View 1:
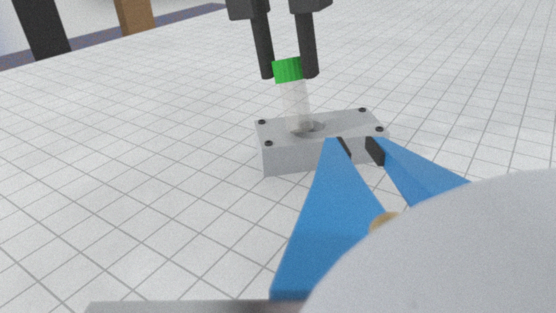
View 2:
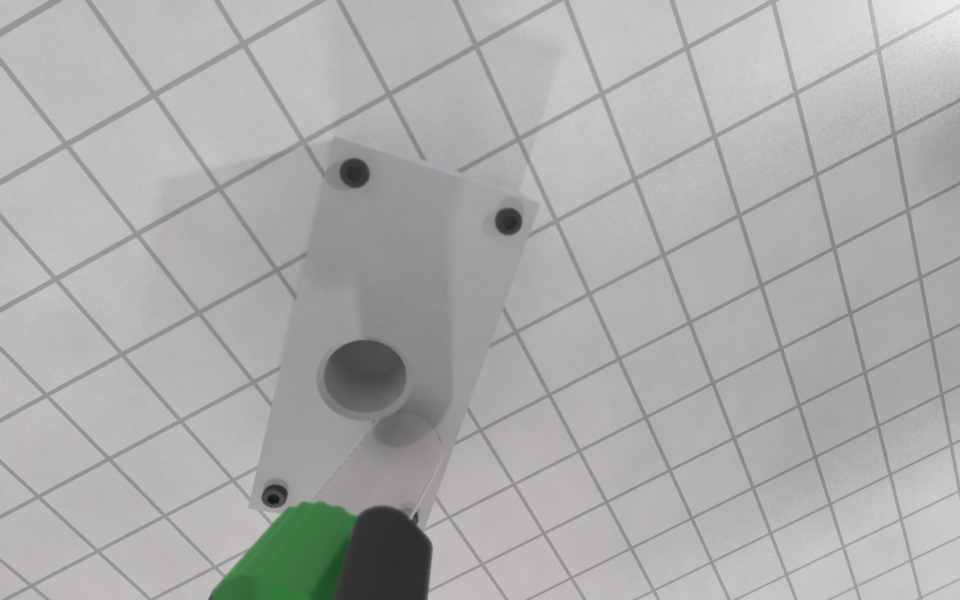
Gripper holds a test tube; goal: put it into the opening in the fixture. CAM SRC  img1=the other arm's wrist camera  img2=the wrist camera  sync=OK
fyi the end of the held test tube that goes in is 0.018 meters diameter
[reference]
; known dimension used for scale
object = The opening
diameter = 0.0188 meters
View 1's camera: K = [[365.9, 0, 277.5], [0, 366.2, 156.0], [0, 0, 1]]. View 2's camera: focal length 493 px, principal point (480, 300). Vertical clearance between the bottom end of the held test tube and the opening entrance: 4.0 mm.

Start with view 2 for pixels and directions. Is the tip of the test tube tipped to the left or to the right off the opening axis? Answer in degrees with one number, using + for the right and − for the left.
21

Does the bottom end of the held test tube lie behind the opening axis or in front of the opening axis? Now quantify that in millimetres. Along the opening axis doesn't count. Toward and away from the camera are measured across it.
Behind, 13.4 mm
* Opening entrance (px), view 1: (311, 124)
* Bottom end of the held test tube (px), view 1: (300, 130)
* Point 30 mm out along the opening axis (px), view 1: (312, 86)
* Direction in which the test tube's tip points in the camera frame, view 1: [0.19, 0.96, 0.23]
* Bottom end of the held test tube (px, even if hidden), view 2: (407, 443)
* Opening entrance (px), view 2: (365, 380)
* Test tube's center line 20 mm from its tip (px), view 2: (369, 500)
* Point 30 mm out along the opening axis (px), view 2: (347, 461)
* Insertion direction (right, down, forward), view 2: [-0.12, -0.32, 0.94]
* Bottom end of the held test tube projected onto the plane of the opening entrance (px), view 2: (408, 433)
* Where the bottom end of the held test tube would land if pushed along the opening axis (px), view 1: (300, 135)

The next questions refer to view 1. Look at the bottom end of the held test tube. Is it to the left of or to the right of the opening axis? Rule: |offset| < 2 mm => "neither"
Left

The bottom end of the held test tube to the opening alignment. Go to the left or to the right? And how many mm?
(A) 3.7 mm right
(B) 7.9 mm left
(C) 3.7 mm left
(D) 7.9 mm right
D
